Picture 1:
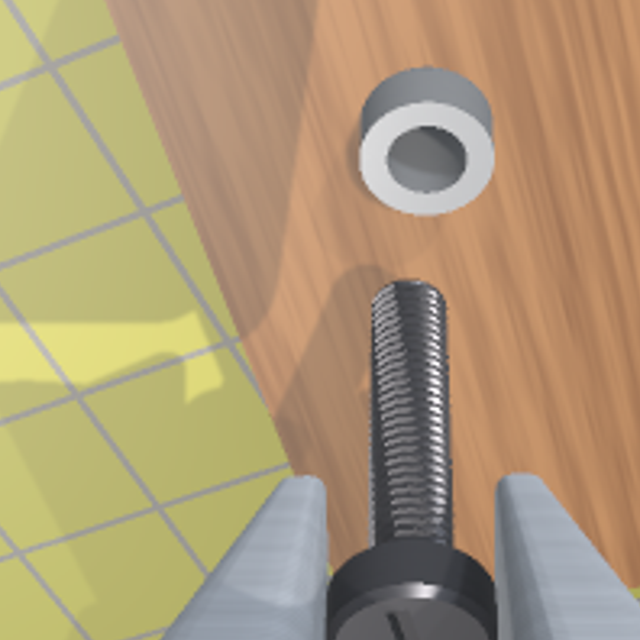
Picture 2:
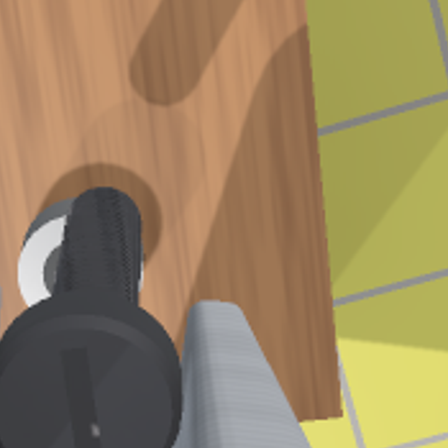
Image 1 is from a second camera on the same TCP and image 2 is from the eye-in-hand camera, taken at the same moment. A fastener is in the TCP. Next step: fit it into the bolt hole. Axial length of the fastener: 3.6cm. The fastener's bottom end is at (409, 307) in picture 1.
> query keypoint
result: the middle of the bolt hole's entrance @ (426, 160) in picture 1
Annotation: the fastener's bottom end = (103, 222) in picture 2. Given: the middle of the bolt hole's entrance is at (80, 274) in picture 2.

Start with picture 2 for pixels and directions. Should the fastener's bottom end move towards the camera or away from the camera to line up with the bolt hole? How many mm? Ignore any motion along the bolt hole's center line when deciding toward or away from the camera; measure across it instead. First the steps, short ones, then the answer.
Picture 2: tip at (103, 222), bolt hole at (80, 274)
Picture 1: tip at (409, 307), bolt hole at (426, 160)
Let g be the gap along the axis, d the offset away from picture 2's camera, and s the offset to the right in picture 2
s ≈ 1.3 mm
In picture 2 it looks -4.3 mm out along the axis: 0.34 g + 0.94 d - 0.01 s = -4.3
In picture 1 it looks 11.2 mm out along the axis: 0.57 g - 0.82 d - 0.03 s = 11.2
Solving: g = 8.7 mm, d = -7.7 mm
Answer: 7.7 mm away
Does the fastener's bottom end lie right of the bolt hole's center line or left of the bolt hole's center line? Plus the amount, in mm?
1.3 mm right
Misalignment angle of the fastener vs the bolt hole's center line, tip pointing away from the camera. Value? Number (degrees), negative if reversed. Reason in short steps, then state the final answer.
Tip at (103, 222)
30 mm back along its center line: (87, 373)
If it were straight, that would be at (87, 373)
The difference has a component of 0.0 px away from the camera
At about 15.34 px/mm, that's 0.0 / 15.34 = 0.0 mm
Its tail end leans asin(0.0 / 30) = 0° that way
Answer: 0
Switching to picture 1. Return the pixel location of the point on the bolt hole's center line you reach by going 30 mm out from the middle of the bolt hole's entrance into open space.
(431, 417)
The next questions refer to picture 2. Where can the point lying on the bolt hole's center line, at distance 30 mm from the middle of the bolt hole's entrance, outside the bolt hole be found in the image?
(58, 424)
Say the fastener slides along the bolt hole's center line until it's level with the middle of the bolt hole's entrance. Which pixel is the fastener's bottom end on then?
(107, 189)
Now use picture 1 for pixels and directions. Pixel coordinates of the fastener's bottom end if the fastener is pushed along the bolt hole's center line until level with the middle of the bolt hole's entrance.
(408, 239)
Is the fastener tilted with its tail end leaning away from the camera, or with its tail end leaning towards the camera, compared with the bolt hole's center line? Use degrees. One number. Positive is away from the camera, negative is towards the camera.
0
